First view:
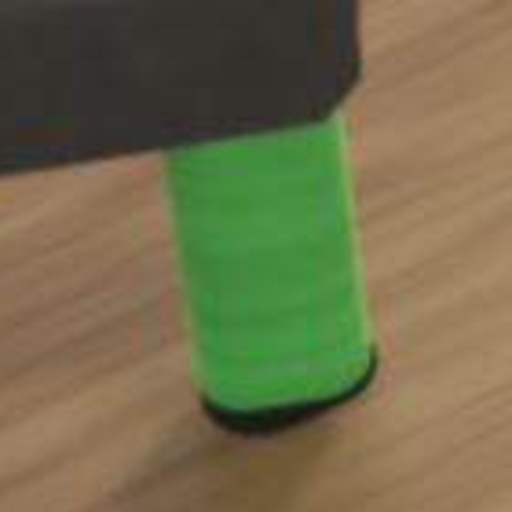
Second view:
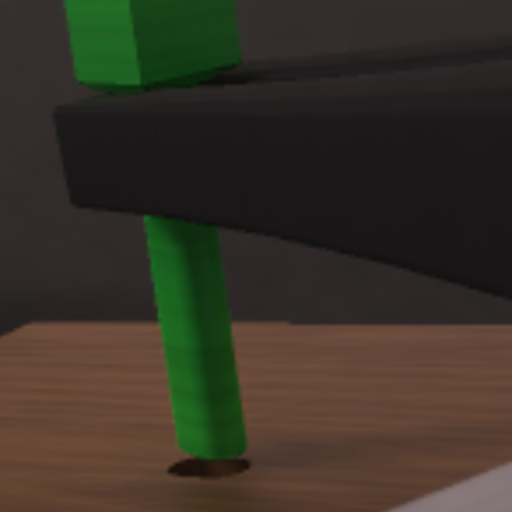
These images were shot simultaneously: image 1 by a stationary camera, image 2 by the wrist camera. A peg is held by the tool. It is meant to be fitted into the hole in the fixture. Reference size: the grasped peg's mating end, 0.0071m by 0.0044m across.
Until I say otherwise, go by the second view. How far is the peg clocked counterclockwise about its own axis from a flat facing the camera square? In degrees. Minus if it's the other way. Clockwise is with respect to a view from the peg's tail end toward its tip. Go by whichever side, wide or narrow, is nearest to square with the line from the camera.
33
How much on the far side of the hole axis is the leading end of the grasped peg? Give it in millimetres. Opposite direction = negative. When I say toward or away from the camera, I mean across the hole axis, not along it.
0.2
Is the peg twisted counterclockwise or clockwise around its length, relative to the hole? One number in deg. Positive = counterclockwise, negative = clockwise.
-22
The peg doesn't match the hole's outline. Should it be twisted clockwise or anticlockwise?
anticlockwise
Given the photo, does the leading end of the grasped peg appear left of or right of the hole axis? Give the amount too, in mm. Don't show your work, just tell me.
right, 0.6 mm
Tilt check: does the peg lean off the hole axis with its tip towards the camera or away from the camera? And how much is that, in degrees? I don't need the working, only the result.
away, 1°
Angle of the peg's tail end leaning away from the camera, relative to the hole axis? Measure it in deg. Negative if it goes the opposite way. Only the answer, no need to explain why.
-1
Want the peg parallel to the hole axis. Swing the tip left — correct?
no
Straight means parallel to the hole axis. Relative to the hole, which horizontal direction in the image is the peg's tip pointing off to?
Left
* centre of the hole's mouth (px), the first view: (288,377)
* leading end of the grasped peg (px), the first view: (283,365)
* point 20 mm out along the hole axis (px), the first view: (257,36)
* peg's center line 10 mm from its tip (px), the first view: (260,202)
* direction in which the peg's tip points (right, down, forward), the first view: [0.00, 0.70, 0.72]
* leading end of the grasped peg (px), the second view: (212,449)
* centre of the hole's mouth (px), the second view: (208,467)
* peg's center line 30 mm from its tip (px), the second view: (162,102)
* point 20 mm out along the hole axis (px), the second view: (168,238)
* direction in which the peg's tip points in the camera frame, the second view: [0.16, 0.98, 0.14]
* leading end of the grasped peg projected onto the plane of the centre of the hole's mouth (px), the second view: (215,465)
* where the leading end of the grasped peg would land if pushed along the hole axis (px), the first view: (285,388)
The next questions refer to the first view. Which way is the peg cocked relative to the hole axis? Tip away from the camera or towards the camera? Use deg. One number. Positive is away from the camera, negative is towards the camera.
1
